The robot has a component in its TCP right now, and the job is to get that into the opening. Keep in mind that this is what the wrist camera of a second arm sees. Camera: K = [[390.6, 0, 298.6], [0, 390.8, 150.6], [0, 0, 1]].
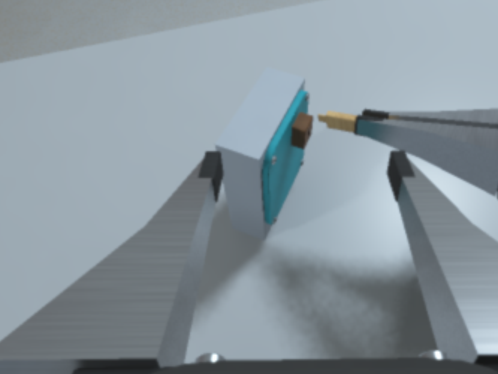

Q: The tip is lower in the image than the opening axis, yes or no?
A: No
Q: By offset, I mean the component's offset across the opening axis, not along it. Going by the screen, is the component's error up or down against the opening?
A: The error is up on the screen.
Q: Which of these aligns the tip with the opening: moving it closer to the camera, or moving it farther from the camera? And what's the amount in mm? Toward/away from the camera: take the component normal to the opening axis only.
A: Hard to tell from this view: probably between 6.0 mm closer and 13.0 mm farther. I'd look again from closer, or from another side.
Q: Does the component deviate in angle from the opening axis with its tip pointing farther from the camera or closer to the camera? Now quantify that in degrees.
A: Unclear from this view: probably between 10 deg closer and 28 deg farther. A closer look or another angle would help.
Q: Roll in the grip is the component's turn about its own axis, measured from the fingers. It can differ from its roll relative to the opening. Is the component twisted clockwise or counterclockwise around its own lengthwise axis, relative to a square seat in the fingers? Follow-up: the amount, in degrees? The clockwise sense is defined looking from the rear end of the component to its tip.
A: Unclear from this view: somewhere between 20 deg clockwise and 54 deg counterclockwise. I'd look again from closer, or from another side.
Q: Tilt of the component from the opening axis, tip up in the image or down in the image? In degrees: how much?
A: Down, 6 deg
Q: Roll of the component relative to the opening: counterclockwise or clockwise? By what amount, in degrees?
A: Hard to tell from this view: probably between 42 deg clockwise and 32 deg counterclockwise. I'd look again from closer, or from another side.
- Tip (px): (318, 117)
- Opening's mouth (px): (308, 133)
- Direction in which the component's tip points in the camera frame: [-0.90, -0.20, 0.38]
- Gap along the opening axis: 2.2 mm
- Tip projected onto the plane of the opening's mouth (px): (314, 116)
